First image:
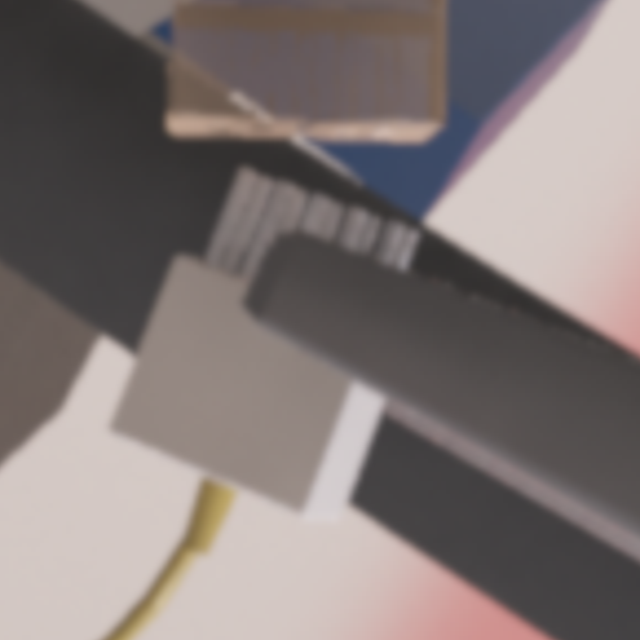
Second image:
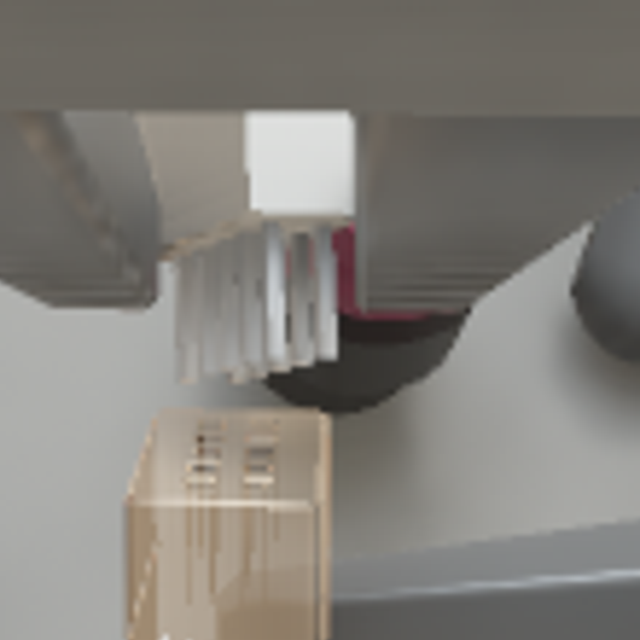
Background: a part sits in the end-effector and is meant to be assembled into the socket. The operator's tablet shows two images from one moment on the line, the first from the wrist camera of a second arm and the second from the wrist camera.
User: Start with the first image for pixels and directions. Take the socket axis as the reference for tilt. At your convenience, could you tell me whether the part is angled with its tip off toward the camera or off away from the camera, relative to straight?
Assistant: Toward
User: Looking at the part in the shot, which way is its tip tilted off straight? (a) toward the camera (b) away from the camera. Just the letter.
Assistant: a
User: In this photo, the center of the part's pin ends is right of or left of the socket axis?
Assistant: right
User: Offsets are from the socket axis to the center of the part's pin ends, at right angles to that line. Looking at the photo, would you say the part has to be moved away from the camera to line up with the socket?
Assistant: Yes
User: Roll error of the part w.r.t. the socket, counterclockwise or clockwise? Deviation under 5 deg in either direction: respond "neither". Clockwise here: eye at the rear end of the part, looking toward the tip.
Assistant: counterclockwise
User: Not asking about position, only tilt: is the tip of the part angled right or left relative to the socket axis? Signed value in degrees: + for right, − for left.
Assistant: 20
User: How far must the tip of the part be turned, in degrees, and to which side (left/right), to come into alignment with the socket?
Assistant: 20 degrees, left
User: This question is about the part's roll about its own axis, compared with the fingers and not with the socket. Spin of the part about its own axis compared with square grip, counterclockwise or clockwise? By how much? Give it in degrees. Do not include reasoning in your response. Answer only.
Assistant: counterclockwise, 26 deg
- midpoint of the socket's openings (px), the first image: [303, 130]
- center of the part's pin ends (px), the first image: [329, 200]
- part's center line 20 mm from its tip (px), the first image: [239, 432]
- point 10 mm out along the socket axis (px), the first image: [299, 249]
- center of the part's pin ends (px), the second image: [254, 370]
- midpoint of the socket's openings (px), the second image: [232, 451]
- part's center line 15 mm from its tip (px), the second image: [245, 140]
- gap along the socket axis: 6.0 mm
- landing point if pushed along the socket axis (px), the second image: [254, 460]
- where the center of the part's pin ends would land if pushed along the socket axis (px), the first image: [331, 128]
